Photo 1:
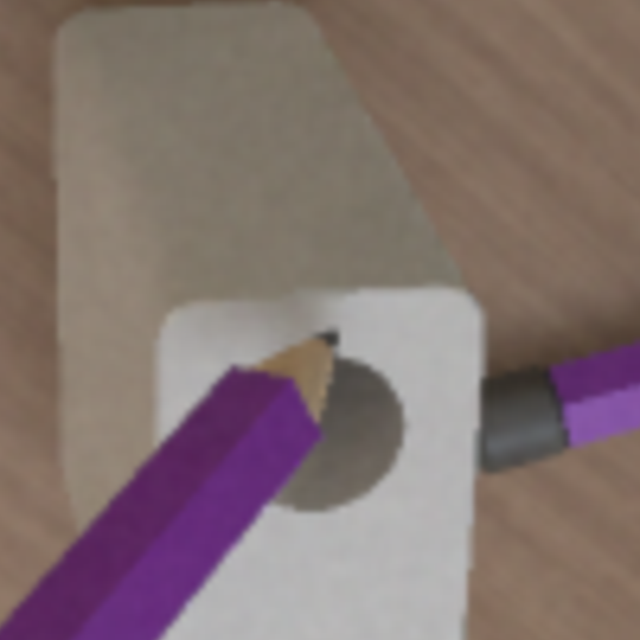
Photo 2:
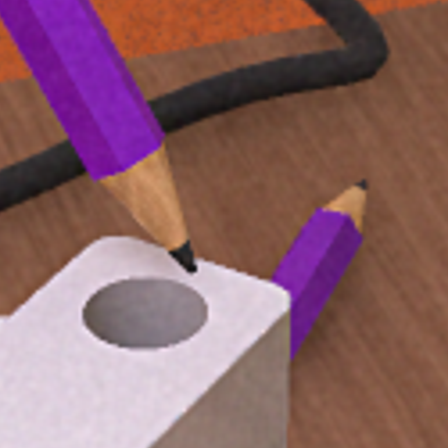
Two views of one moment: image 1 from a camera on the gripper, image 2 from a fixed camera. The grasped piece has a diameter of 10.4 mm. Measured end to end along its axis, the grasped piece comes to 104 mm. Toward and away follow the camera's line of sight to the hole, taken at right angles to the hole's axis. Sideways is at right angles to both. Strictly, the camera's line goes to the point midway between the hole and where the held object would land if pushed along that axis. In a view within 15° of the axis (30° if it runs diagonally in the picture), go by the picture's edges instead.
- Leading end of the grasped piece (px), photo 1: (333, 334)
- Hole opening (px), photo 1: (319, 434)
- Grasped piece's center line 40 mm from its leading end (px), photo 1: (139, 566)
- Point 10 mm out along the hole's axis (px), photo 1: (342, 492)
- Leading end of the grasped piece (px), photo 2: (193, 272)
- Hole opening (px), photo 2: (145, 312)
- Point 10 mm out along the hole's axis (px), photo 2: (144, 243)
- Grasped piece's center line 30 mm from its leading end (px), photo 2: (73, 60)
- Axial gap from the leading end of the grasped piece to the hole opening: 0.000 m
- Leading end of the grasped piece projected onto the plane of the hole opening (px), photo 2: (193, 275)
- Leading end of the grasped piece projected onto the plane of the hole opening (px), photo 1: (332, 331)
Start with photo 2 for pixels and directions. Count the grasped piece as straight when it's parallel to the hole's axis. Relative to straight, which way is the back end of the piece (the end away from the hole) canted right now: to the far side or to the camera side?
Far side
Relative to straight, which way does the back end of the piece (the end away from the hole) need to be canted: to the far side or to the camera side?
Camera side
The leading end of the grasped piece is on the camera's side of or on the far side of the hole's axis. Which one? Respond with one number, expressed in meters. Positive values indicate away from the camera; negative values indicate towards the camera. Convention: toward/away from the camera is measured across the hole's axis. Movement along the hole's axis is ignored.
0.008
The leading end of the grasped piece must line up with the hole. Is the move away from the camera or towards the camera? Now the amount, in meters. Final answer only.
Towards, 0.008 m
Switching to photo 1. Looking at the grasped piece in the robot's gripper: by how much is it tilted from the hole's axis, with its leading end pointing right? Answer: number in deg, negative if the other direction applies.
29.8
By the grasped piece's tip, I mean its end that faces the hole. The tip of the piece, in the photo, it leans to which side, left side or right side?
right
